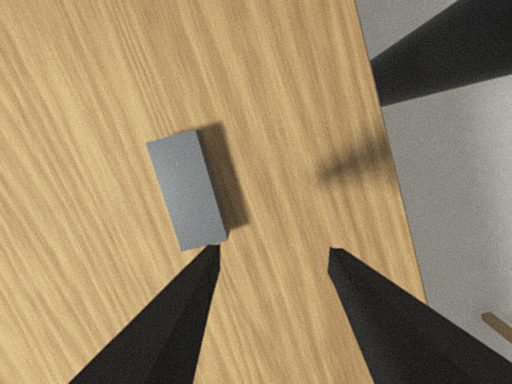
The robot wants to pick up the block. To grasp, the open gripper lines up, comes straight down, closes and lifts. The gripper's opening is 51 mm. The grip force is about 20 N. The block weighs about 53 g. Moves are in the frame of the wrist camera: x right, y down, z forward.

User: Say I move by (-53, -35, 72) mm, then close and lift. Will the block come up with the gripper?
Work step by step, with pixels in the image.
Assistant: Open fingertips: (161, 186) and (230, 188)
Their height above the table: 7 mm
Way in: clear.
The fingers overlap it by 14 mm from their tips.
Width at the pads: 39 mm
Once gripped, the pads press on it about 10° from head-on.
Weight: about 53 g
Center of mass: (191, 190), 2 mm horizontally from the middle of where it's gripped
The pads can hold that.
Answer: Yes
